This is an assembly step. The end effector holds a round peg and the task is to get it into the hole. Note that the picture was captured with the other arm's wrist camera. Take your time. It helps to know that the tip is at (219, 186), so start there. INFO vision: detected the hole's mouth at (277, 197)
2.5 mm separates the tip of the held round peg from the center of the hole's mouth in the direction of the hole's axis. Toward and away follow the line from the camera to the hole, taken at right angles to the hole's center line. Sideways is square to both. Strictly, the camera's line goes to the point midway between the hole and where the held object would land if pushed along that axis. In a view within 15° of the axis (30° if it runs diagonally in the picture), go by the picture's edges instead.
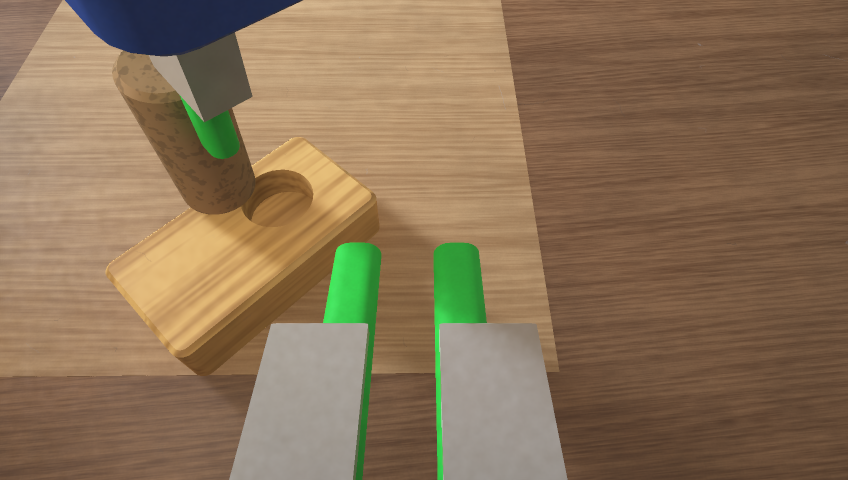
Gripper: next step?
Swing the round peg's upper end 3° to the left and 6° further from the camera, pivoting on its tip. Shift the round peg 18.9 mm to the right and 14.4 mm nearer to the camera. Then slide it straight in.
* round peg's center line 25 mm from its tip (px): (202, 148)
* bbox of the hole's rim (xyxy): [240, 169, 313, 227]
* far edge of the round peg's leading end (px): (210, 164)
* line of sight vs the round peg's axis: 37°
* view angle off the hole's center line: 39°
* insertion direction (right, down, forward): [-0.01, 0.53, 0.85]
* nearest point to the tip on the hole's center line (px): (275, 193)
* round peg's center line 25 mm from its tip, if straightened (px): (197, 144)
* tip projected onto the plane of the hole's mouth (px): (221, 190)
